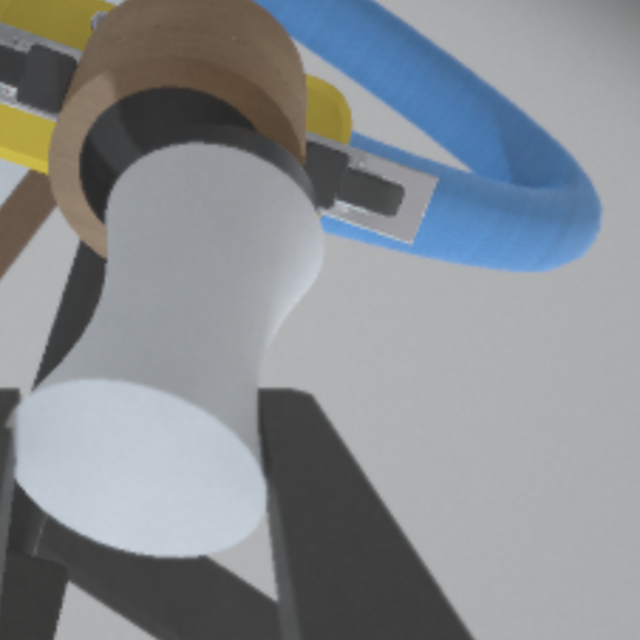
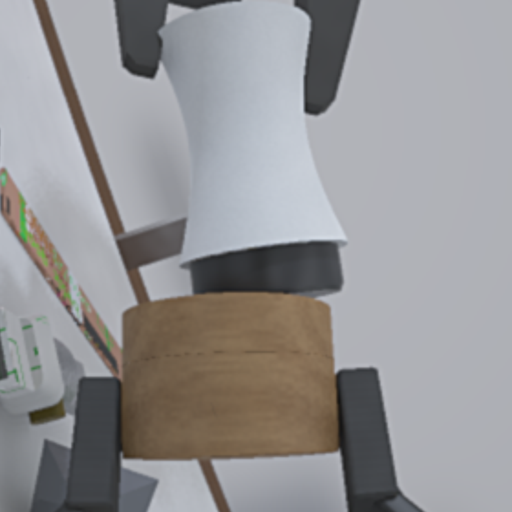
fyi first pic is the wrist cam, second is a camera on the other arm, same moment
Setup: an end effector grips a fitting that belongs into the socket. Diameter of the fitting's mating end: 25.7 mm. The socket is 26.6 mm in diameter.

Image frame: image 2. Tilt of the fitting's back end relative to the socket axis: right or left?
Left
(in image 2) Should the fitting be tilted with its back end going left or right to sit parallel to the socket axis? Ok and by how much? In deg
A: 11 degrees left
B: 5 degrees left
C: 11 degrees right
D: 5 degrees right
D
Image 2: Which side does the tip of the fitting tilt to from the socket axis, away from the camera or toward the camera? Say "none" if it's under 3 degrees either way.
Away
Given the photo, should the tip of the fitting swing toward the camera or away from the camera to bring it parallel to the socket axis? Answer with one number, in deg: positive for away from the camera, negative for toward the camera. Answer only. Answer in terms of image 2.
-8
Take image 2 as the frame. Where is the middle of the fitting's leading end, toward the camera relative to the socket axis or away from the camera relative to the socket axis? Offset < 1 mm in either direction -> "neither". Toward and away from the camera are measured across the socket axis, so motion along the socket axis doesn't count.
neither
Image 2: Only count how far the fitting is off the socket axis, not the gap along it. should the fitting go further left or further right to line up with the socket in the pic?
further left
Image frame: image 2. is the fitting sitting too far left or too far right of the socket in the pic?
too far right
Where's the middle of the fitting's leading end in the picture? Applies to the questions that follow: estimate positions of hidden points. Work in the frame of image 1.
(225, 200)
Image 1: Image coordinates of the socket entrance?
(174, 176)
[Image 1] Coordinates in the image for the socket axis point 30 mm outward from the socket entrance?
(148, 309)
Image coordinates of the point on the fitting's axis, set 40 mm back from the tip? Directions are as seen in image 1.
(152, 416)
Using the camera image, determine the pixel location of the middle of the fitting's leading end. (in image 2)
(270, 301)
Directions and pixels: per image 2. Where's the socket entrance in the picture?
(226, 315)
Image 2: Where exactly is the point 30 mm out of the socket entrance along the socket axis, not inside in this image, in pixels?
(220, 150)
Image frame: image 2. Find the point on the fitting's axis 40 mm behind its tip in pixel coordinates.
(238, 78)
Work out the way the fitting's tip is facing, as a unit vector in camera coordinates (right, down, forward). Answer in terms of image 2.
[0.12, 0.95, -0.28]
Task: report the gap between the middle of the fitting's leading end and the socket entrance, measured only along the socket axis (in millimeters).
2 mm
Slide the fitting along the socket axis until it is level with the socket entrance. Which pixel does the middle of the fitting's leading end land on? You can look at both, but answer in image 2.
(270, 313)
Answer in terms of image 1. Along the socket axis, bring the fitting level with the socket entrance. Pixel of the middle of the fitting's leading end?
(226, 192)
